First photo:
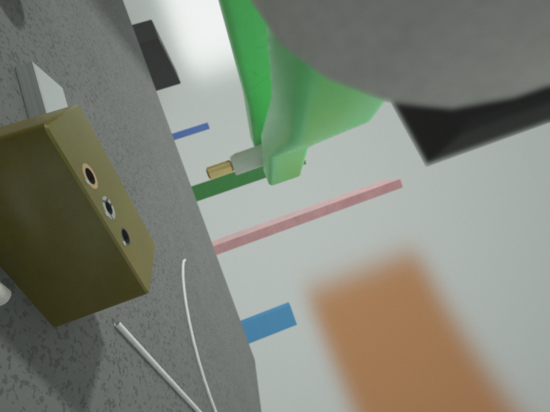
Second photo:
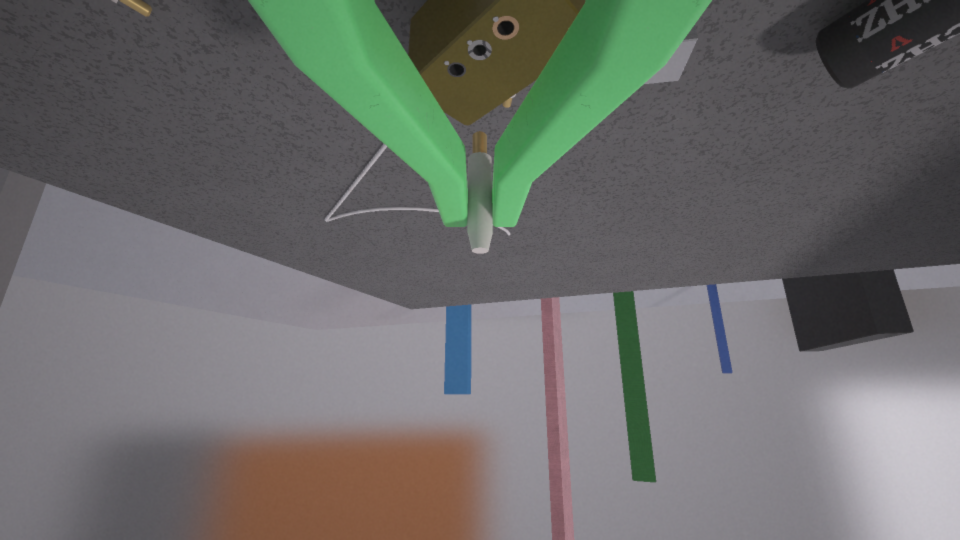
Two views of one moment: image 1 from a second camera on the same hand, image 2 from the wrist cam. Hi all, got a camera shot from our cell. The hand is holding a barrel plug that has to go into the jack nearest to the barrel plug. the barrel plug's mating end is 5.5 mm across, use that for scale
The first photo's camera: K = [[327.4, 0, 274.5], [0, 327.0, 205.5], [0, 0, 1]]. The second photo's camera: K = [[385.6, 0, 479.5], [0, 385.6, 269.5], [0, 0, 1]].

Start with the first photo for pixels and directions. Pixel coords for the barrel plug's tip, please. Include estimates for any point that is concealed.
(207,174)
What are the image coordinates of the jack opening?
(108,207)
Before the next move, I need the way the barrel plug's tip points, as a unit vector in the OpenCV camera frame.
[-0.94, 0.34, -0.09]
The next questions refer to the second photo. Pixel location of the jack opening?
(479,50)
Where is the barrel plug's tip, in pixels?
(479,134)
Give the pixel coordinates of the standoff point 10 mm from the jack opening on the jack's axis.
(479,69)
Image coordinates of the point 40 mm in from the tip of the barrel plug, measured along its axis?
(480,230)
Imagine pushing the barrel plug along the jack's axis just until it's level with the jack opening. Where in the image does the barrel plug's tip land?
(479,48)
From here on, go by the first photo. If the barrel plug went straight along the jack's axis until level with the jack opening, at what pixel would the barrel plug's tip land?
(107,207)
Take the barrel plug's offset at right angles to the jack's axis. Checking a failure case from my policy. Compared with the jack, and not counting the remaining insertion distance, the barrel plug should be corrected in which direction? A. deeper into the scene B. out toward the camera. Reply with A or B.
A
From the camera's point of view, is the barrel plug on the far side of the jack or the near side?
The near side
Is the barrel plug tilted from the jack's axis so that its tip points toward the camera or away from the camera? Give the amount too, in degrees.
Away, 1°
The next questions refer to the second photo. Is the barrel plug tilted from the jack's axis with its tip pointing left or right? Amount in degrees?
0°
